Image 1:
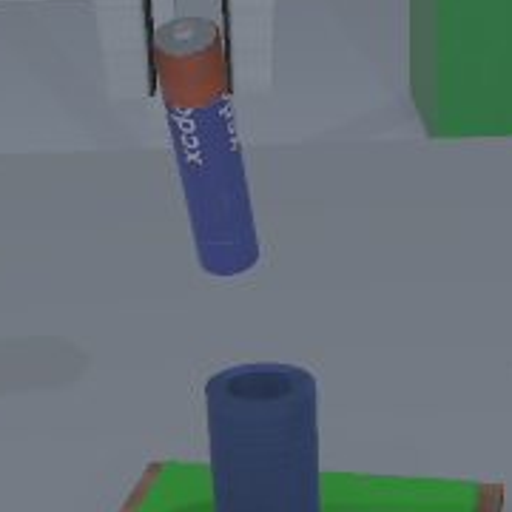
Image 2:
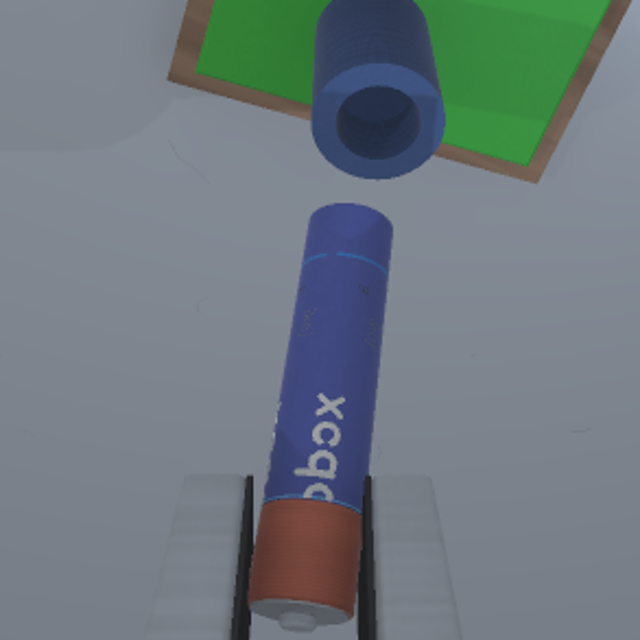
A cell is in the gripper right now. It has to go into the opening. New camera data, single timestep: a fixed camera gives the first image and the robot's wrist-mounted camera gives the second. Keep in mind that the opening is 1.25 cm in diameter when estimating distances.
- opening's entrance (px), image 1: [260, 385]
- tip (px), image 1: [229, 256]
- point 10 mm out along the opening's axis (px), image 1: [258, 332]
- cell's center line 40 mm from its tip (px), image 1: [189, 57]
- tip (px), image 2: [351, 224]
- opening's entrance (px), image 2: [378, 123]
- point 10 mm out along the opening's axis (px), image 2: [381, 160]
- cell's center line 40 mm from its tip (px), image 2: [305, 569]
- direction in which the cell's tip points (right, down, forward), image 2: [0.09, -0.79, 0.61]
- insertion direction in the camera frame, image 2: [-0.05, -0.52, 0.85]
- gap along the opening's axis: 24 mm
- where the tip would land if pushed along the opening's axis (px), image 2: [349, 124]
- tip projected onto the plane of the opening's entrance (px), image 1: [237, 387]

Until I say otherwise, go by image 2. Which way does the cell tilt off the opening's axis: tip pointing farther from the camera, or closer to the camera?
closer

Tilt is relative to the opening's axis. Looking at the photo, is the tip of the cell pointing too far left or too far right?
It's pointing too far right.
